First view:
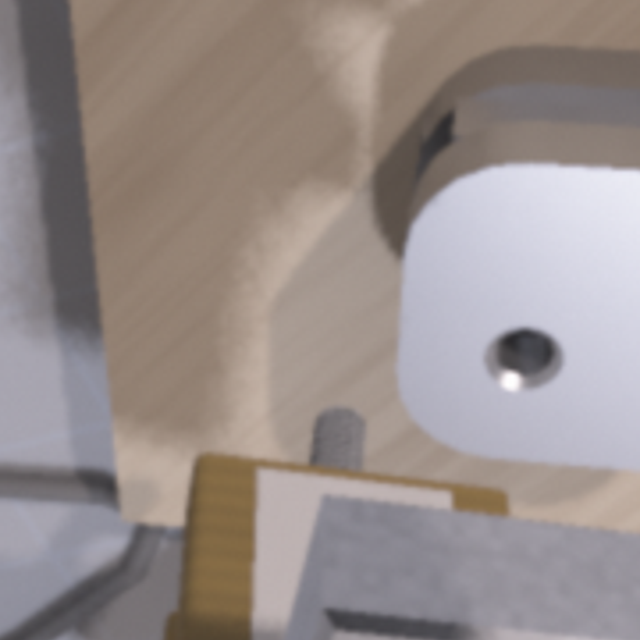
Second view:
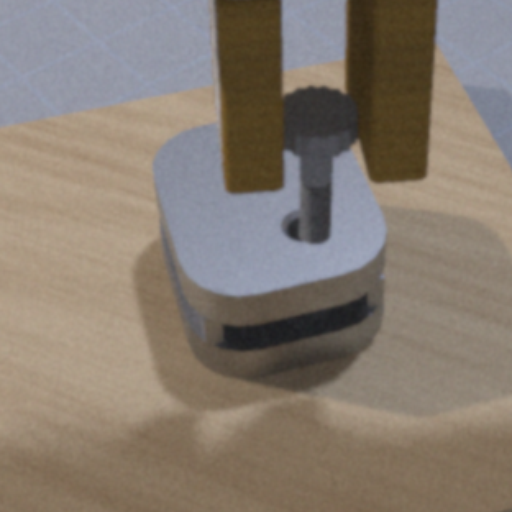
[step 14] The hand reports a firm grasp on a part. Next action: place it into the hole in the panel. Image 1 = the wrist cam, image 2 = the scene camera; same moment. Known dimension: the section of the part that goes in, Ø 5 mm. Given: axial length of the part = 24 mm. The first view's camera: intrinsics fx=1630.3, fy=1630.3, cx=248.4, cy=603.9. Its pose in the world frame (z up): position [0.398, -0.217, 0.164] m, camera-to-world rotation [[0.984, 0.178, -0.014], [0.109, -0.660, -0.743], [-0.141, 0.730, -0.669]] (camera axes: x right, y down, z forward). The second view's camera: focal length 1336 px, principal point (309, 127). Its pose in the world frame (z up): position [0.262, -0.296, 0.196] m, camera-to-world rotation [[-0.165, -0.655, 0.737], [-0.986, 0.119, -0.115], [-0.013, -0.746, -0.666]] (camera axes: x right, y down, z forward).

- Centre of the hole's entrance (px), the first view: (523, 359)
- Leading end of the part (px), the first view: (340, 424)
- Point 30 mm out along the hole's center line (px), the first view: (514, 574)
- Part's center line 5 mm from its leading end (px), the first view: (336, 461)
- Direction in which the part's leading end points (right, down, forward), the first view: [0.11, -0.75, 0.65]
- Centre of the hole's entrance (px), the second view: (304, 225)
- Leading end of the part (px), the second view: (314, 234)
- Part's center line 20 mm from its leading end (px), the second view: (316, 133)
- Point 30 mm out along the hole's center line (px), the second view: (301, 89)
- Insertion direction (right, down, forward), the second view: [0.01, 0.75, 0.67]
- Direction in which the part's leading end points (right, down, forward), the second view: [-0.01, 0.77, 0.64]
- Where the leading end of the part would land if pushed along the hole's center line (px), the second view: (315, 301)
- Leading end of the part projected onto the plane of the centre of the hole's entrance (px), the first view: (356, 322)
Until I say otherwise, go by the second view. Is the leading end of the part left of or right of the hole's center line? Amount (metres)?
Right, 0.002 m
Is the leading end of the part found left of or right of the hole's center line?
Right
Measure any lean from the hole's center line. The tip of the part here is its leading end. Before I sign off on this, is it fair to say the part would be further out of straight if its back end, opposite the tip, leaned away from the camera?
Yes
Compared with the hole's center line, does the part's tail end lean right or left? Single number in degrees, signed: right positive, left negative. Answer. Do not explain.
1
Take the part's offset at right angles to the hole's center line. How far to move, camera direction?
17 mm away from the camera.
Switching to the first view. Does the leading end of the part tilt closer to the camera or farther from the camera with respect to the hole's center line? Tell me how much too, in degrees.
Closer, 2°
